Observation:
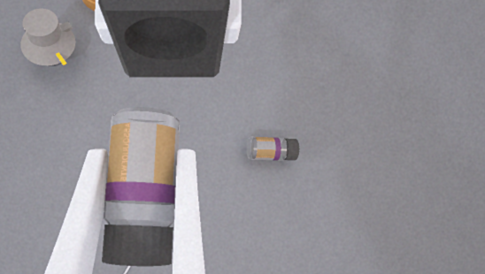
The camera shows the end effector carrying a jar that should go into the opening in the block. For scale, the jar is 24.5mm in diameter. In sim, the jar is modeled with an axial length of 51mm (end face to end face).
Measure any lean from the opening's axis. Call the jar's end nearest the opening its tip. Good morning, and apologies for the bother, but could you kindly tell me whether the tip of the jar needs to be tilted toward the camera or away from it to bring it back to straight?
Away
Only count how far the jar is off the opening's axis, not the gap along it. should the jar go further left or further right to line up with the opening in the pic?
further right
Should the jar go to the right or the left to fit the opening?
It should go to the right.
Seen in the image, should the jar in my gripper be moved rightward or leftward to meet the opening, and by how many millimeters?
Rightward, 6.7 mm
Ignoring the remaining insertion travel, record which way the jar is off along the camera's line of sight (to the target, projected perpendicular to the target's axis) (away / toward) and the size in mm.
Away, 3.0 mm
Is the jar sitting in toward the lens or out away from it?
out
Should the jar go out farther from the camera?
No
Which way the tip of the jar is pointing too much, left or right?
It points too much to the right.
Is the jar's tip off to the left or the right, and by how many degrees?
The right, 1.7°
